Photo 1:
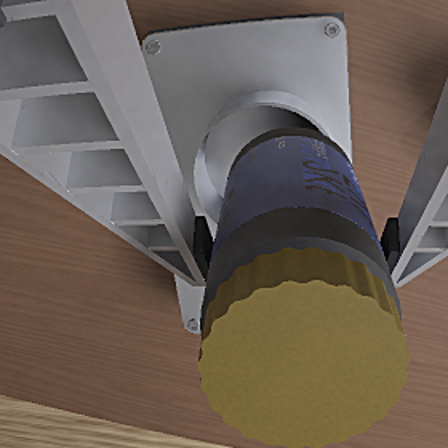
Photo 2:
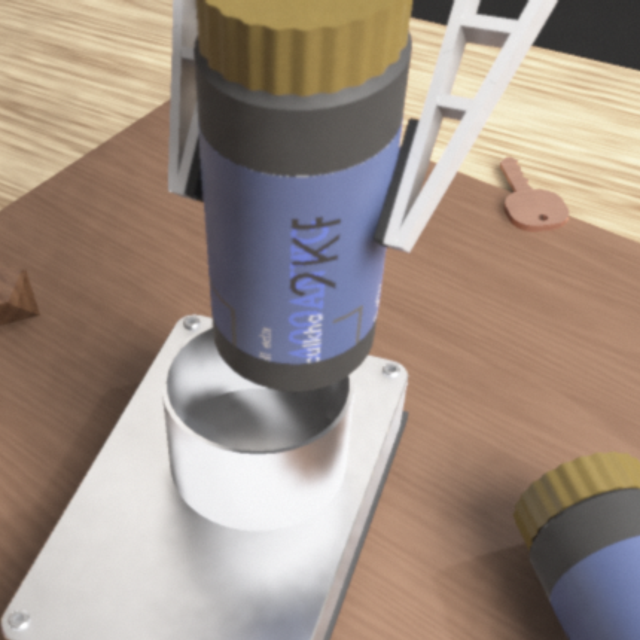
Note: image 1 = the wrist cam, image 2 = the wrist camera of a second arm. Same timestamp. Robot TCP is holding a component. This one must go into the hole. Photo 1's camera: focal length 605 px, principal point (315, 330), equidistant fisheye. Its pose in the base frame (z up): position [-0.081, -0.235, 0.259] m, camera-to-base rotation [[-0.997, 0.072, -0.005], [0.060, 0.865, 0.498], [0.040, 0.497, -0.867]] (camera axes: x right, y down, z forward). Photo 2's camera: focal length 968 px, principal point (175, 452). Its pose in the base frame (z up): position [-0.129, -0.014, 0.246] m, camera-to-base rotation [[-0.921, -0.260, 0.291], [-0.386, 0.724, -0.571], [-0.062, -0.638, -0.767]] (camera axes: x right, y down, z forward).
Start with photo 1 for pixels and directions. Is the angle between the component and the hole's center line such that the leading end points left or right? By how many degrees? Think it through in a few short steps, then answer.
Leading end at (291, 186)
50 mm back along its center line: (296, 261)
If it were straight, that would be at (292, 247)
The difference has a component of 4.0 px right
At about 4.3 px/mm, that's 4.0 / 4.3 = 0.9 mm
Its tail end leans asin(0.9 / 50) = 1° that way, so its leading end points left
=> left, 1°
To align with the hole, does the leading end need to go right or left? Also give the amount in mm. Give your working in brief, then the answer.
Leading end at (291, 186), hole at (264, 176)
Gap along the axis ≈ 18.7 mm
Pushed straight in, it lands at (291, 171)
Its miss has a component of 26.4 px right
Scale that way ≈ 2.97 px/mm
Offset = 26.4 / 2.97 = 8.9 mm
=> left, 8.9 mm
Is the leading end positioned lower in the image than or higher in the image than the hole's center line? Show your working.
Leading end at (291, 186), hole at (264, 176)
Gap along the axis ≈ 18.7 mm
Pushed straight in, it lands at (291, 171)
Its miss has a component of 4.1 px toward the top of the picture
Scale that way ≈ 2.84 px/mm
Offset = 4.1 / 2.84 = 1.4 mm
=> higher
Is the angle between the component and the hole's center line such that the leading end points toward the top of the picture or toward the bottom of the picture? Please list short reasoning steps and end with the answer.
Leading end at (291, 186)
50 mm back along its center line: (296, 261)
If it were straight, that would be at (292, 247)
The difference has a component of 14.9 px toward the bottom of the picture
At about 3.96 px/mm, that's 14.9 / 3.96 = 3.8 mm
Its tail end leans asin(3.8 / 50) = 4° that way, so its leading end points toward the top of the picture
=> up
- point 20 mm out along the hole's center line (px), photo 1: (262, 193)
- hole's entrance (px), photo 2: (257, 380)
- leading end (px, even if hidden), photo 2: (292, 334)
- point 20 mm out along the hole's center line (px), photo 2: (257, 324)
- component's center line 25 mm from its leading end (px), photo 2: (295, 259)
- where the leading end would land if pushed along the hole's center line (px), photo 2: (290, 386)
